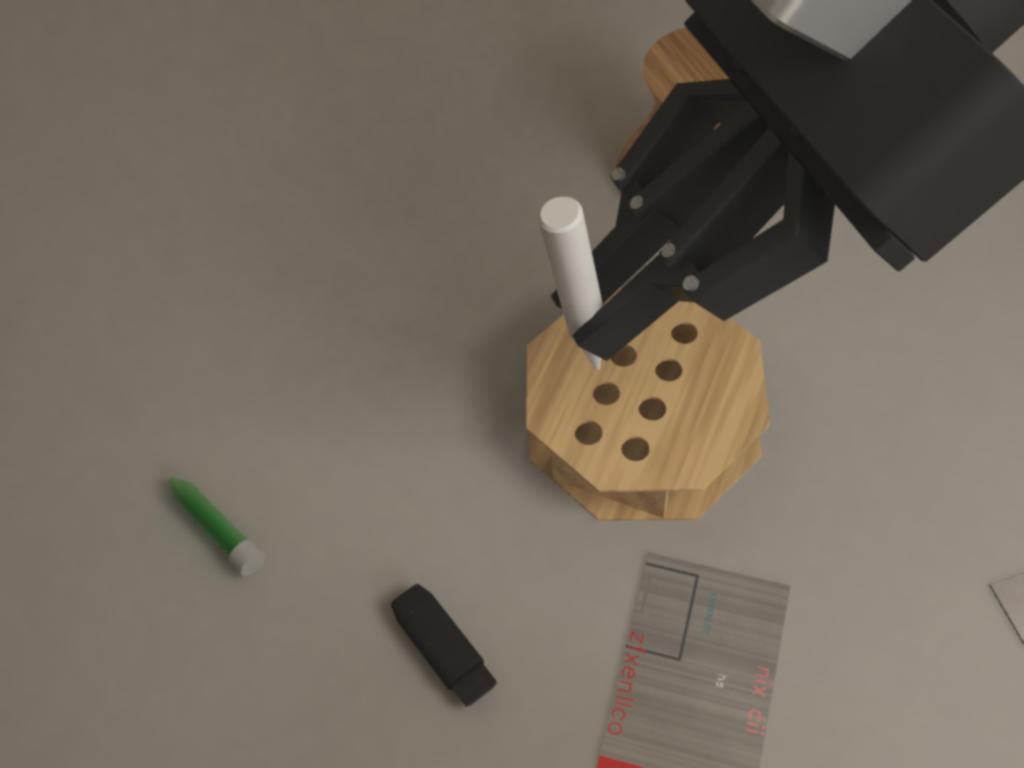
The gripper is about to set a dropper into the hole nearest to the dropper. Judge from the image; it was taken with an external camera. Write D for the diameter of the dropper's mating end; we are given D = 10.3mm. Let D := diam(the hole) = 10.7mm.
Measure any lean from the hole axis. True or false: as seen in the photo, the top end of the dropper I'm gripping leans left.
True

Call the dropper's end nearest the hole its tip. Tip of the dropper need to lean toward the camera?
Yes

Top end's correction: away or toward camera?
away

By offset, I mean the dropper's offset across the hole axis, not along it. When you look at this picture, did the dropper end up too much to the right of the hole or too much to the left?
right

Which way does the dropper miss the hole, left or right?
right

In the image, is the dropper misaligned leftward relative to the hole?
No

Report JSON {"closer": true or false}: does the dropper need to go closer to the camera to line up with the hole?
{"closer": true}

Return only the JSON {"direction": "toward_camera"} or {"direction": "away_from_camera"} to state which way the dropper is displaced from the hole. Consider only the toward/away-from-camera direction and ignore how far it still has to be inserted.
{"direction": "away_from_camera"}
